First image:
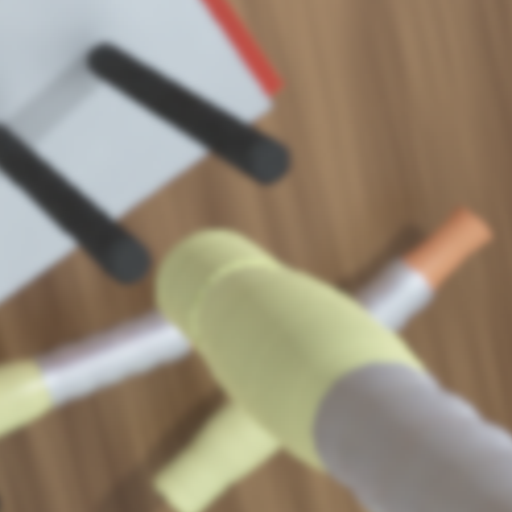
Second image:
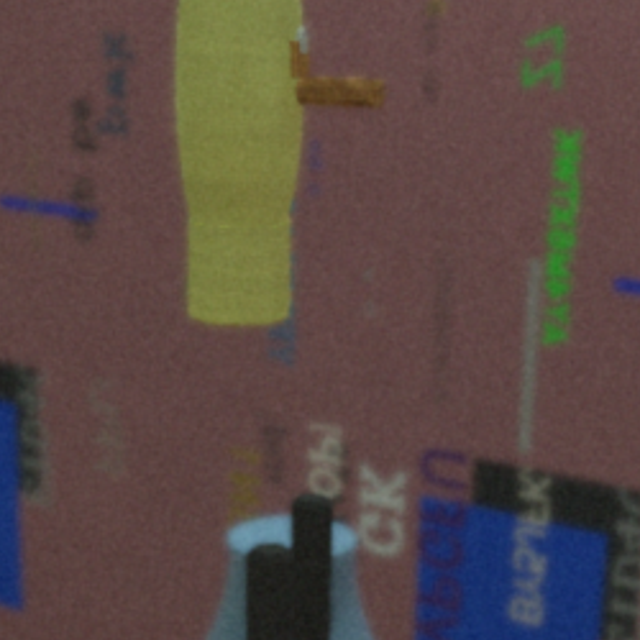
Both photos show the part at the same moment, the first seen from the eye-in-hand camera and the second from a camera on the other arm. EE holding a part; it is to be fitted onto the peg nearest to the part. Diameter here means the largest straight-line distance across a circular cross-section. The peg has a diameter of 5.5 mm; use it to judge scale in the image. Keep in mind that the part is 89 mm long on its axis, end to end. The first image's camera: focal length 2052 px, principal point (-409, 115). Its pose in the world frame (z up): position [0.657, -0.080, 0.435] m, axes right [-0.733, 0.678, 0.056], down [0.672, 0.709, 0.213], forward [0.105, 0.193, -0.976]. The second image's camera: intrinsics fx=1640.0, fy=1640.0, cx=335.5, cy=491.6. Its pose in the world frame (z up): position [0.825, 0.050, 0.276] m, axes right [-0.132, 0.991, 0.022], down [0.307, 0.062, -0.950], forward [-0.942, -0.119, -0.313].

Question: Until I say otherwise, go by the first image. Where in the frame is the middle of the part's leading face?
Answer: (210, 284)
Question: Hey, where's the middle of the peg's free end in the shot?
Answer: (130, 263)
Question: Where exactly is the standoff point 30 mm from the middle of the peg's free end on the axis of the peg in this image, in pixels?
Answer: (222, 347)
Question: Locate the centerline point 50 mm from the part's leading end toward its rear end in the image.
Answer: (432, 470)
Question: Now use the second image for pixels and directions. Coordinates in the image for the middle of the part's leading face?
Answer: (239, 316)
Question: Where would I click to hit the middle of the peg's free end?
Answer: (270, 548)
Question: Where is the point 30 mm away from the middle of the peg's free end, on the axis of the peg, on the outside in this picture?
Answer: (272, 293)
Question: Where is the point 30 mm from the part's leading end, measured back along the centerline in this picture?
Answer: (240, 42)
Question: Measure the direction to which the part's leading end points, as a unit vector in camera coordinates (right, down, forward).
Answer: [-0.02, 0.95, 0.31]
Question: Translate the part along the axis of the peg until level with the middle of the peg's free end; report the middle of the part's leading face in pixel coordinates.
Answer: (238, 535)
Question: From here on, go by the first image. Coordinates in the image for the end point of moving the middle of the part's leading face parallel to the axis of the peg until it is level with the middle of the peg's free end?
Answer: (129, 216)
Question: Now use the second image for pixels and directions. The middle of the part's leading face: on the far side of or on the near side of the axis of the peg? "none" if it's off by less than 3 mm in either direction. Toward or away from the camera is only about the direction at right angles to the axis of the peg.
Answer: far side
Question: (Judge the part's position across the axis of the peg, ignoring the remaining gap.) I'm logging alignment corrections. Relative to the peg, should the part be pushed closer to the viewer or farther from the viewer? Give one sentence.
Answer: It should be pushed closer to the viewer.
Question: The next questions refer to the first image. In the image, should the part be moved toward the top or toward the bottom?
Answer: Bottom
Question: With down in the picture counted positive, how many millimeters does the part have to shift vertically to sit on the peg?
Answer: 5.6 mm
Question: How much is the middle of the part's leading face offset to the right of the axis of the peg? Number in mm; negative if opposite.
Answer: -0.4
